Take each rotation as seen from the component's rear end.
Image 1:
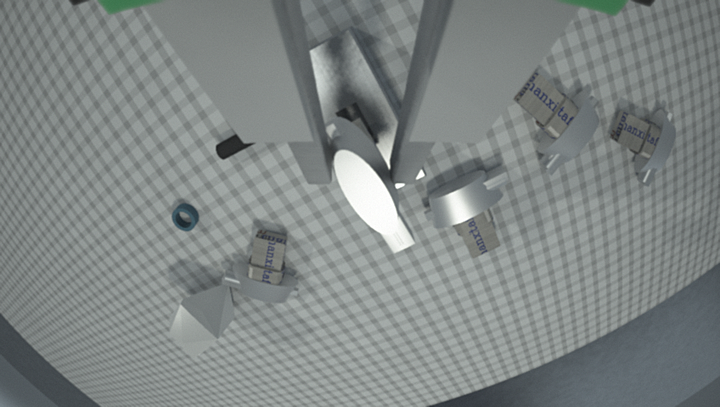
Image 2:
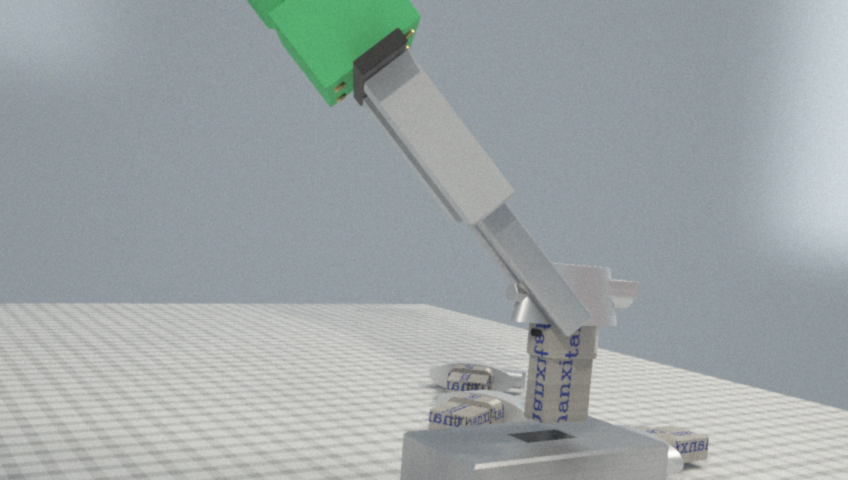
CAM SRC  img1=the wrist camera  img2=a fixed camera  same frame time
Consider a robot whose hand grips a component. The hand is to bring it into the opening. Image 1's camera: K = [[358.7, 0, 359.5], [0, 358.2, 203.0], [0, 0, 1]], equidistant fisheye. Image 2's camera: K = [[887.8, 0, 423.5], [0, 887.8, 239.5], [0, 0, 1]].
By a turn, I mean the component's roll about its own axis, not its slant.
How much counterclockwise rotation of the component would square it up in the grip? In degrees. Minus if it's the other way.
-30
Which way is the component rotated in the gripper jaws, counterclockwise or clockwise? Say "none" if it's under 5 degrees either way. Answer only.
Counterclockwise
